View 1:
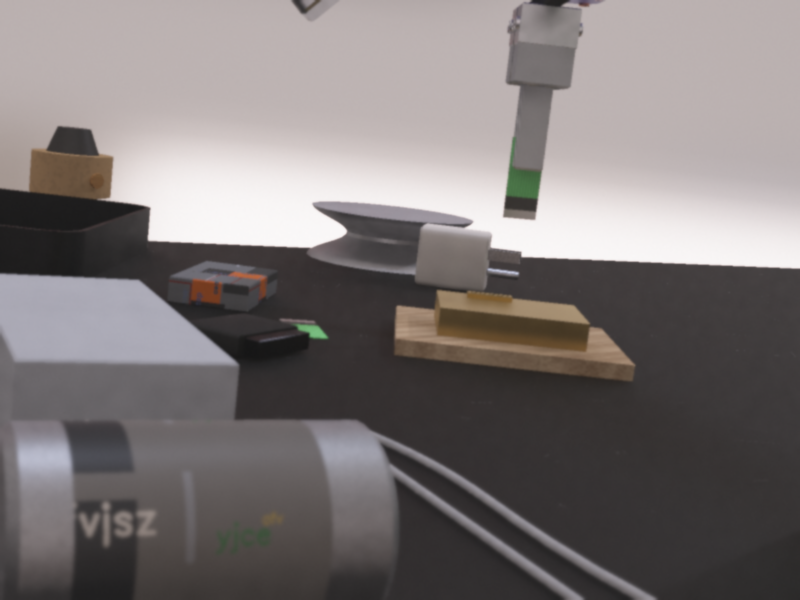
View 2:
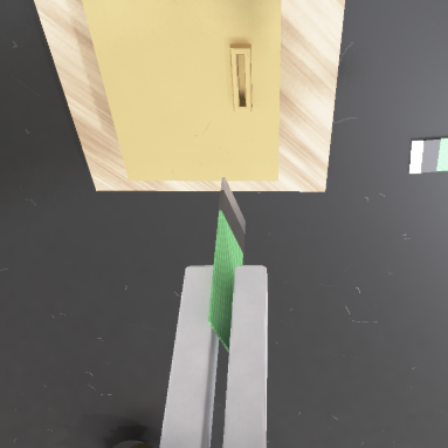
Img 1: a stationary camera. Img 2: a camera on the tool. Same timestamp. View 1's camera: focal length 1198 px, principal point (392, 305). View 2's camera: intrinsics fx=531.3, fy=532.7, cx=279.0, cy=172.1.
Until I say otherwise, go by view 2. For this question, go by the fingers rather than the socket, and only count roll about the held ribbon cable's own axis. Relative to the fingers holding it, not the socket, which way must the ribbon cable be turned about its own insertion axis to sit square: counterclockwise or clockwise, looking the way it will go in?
Clockwise
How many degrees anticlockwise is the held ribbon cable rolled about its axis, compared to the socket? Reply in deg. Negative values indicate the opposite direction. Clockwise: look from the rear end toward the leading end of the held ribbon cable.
15.1
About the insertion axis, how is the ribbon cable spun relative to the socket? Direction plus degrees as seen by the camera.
CCW 15.1°
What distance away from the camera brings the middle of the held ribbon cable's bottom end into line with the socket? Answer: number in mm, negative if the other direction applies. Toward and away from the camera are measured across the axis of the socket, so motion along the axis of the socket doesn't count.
-8.8
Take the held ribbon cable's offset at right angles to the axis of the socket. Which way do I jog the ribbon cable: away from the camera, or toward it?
toward
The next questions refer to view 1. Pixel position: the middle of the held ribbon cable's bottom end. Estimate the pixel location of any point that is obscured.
(519, 219)
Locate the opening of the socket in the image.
(489, 294)
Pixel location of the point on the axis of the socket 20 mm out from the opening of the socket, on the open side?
(495, 250)
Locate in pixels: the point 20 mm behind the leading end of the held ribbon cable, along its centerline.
(524, 175)
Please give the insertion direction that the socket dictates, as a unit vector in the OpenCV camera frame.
[-0.11, 0.98, 0.16]
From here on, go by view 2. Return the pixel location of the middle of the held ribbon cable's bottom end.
(234, 200)
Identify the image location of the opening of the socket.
(241, 82)
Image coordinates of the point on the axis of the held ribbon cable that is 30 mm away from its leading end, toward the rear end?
(225, 313)
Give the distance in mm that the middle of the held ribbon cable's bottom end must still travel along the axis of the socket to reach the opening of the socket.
35.5 mm
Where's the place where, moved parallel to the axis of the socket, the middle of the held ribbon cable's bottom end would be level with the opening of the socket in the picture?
(241, 108)
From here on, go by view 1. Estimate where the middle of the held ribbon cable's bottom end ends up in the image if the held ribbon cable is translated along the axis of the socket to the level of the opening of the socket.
(509, 296)
